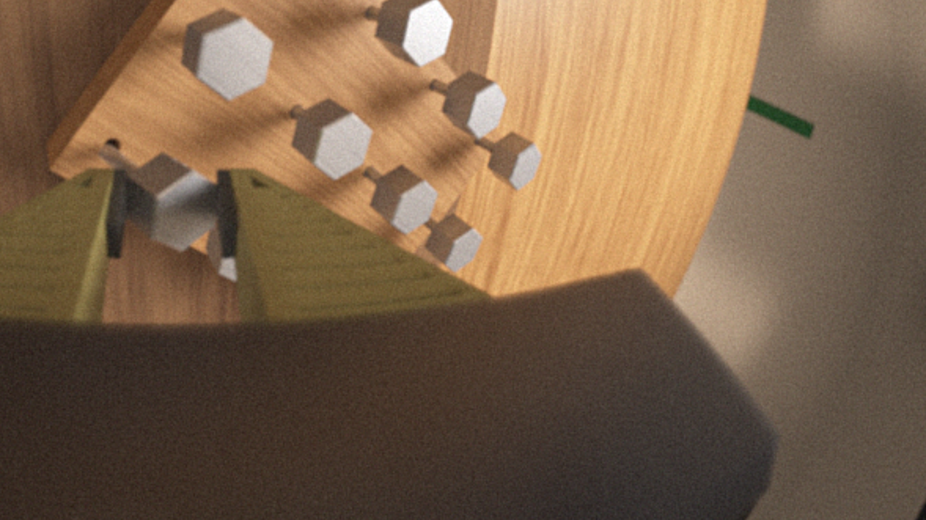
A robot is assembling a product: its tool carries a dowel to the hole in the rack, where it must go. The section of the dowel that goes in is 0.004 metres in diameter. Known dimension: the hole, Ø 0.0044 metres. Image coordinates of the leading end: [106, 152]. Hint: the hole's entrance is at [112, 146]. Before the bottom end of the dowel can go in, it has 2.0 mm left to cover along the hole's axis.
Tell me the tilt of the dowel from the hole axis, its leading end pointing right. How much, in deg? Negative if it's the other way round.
-17
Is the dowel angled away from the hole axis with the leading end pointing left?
Yes
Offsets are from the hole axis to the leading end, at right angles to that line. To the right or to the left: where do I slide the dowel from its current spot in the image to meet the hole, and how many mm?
To the right, 1.9 mm
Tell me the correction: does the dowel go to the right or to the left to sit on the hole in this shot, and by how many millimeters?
To the right, 1.9 millimeters
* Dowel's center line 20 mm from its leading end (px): [148, 184]
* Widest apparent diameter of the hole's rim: 18 px
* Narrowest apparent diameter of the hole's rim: 16 px
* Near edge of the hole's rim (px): [109, 138]
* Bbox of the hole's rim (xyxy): [103, 137, 121, 154]
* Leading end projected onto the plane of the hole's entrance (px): [104, 149]
